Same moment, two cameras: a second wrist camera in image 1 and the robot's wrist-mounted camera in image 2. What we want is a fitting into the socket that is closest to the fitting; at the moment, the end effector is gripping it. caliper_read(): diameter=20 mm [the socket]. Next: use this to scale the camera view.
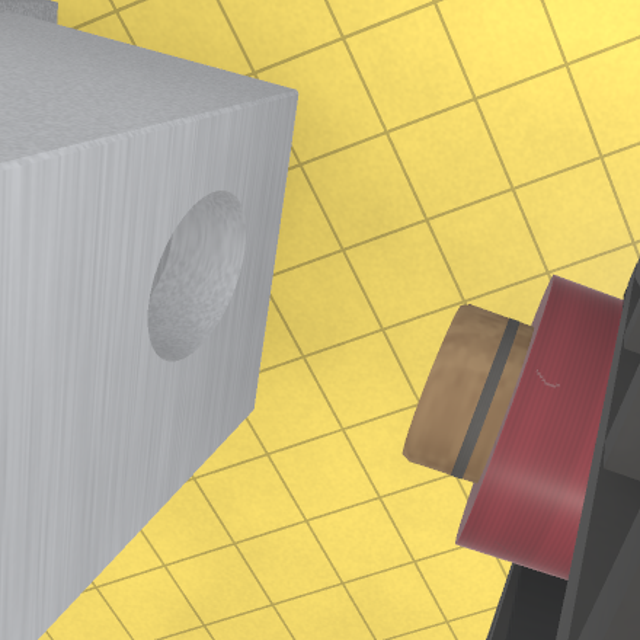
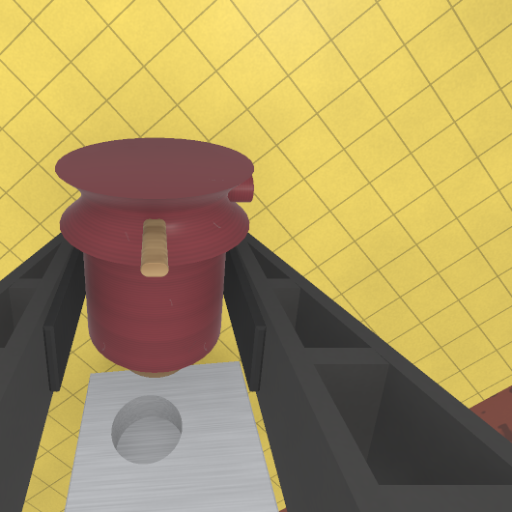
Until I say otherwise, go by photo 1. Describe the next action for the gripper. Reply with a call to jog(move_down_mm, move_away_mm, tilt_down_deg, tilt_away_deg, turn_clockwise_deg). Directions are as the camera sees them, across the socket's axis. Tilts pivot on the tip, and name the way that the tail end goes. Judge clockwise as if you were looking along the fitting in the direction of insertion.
jog(-4.9, -1.7, -5, -3, 0)
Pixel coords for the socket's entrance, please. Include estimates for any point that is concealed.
(201, 275)
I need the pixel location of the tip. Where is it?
(433, 378)
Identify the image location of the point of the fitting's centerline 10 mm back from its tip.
(513, 405)
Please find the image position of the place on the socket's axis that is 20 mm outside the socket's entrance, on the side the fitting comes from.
(375, 319)
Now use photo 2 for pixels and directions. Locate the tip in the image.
(154, 348)
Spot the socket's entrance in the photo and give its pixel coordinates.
(146, 426)
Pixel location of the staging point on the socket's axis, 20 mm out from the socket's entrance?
(138, 371)
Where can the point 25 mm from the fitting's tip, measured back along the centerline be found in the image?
(154, 262)
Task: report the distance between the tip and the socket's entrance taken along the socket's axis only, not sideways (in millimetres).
28.1
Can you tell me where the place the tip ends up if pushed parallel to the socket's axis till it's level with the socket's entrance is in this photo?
(165, 428)
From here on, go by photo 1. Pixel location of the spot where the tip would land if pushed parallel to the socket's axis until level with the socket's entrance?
(193, 318)
